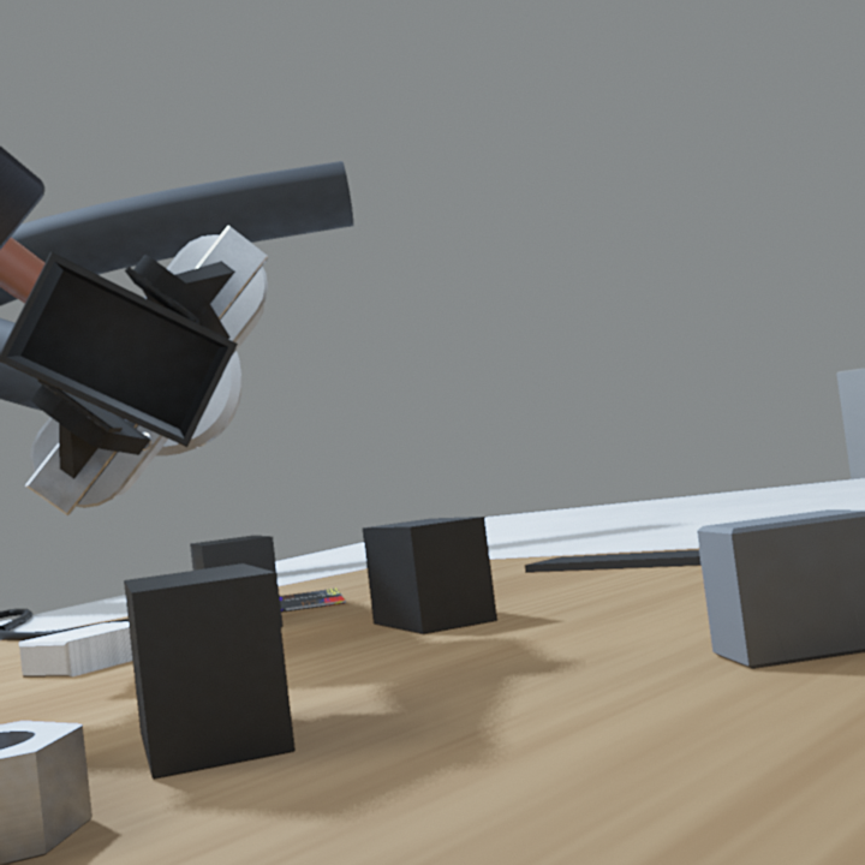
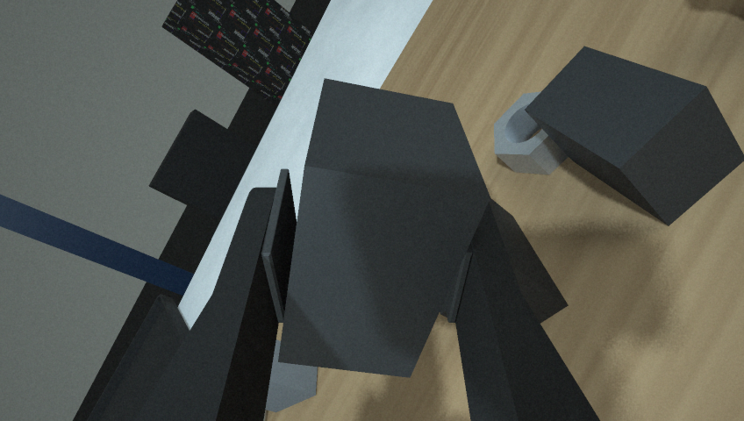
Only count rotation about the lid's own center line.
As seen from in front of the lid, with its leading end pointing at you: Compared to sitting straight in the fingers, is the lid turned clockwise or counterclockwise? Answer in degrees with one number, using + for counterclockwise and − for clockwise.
+11

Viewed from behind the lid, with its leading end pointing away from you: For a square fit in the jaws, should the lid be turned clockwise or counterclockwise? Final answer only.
counterclockwise

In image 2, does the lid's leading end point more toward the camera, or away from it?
away
